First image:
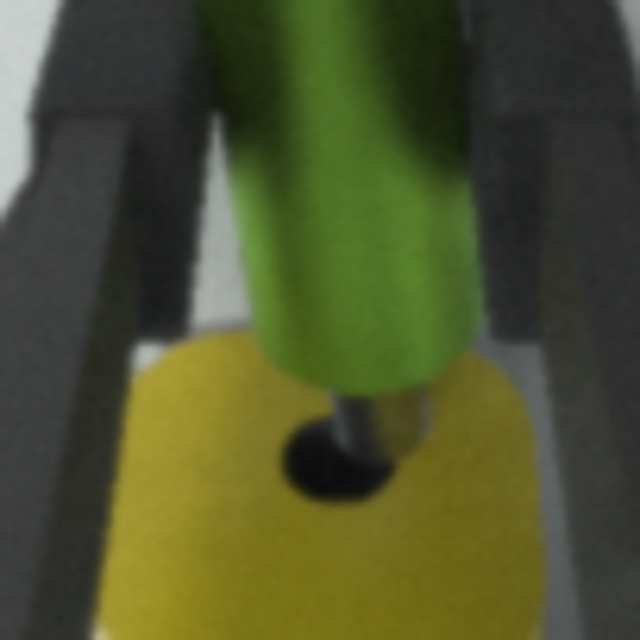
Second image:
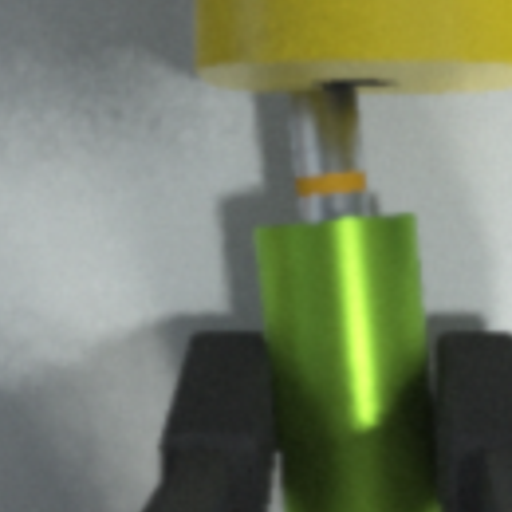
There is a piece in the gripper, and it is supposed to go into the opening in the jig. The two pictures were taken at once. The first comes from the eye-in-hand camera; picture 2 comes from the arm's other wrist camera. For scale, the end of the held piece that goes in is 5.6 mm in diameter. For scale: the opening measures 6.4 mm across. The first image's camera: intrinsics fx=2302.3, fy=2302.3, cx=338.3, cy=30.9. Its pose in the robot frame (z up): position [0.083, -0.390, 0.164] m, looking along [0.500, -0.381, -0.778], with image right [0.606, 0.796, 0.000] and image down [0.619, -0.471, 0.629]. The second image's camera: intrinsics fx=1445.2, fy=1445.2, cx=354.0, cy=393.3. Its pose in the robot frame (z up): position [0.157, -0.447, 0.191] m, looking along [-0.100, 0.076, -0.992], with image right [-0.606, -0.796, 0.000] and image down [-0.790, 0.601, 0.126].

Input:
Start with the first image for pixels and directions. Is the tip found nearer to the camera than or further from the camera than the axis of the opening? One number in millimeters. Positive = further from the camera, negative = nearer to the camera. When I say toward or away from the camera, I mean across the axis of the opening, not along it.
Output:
2

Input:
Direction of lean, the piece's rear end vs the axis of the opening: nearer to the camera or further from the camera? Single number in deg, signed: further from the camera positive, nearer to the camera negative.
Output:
0

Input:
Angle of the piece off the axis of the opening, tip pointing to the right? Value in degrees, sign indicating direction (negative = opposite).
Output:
6

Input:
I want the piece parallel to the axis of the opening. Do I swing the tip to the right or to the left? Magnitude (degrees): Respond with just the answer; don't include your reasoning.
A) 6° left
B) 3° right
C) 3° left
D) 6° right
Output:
A
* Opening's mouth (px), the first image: [338, 459]
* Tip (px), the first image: [382, 428]
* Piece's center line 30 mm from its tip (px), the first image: [332, 30]
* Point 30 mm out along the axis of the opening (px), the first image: [338, 60]
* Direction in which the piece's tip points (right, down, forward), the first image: [0.10, 0.77, 0.63]
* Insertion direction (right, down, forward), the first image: [0.00, 0.78, 0.63]
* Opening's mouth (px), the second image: [354, 83]
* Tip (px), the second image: [321, 90]
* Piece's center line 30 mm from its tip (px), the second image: [358, 462]
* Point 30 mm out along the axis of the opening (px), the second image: [354, 463]
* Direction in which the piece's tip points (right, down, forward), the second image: [-0.10, -0.99, -0.12]
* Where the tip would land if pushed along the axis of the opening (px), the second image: [321, 85]
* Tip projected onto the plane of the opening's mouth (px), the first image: [382, 432]
